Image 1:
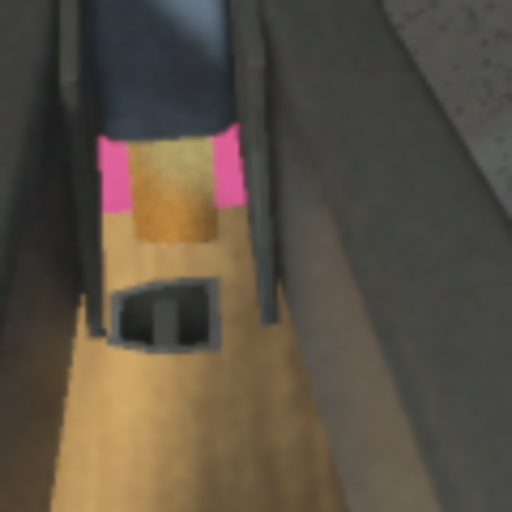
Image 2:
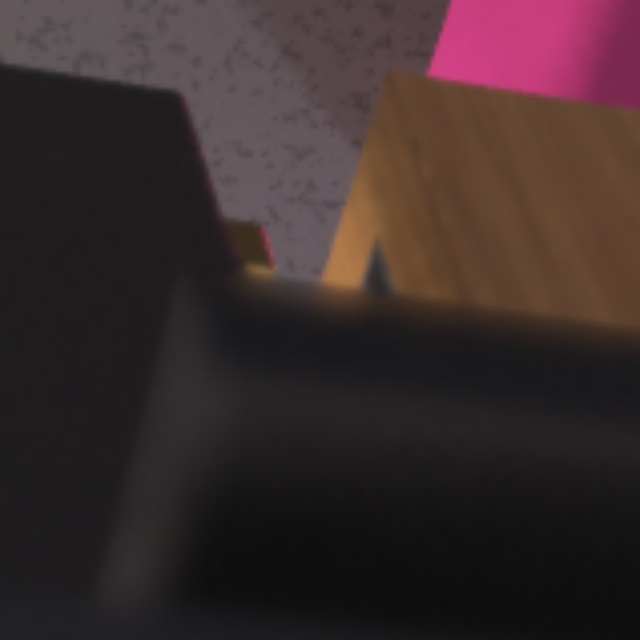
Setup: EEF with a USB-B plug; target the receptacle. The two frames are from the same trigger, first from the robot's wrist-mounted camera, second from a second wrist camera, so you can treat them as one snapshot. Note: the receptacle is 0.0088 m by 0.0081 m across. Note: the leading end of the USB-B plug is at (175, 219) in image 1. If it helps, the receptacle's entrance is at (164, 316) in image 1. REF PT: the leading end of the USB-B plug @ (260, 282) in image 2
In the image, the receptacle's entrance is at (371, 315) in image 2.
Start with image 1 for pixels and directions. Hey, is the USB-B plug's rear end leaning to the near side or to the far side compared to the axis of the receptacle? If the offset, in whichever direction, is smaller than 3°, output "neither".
neither
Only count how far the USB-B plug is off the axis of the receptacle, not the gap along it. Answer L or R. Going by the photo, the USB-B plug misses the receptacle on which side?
R
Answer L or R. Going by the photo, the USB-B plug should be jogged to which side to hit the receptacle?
L
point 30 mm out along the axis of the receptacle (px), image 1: (141, 33)
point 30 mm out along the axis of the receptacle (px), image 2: (38, 268)
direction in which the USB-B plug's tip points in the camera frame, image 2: [0.98, 0.14, 0.15]
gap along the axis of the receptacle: 10.5 mm
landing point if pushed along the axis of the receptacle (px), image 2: (376, 299)
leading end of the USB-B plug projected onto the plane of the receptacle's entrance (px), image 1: (182, 313)
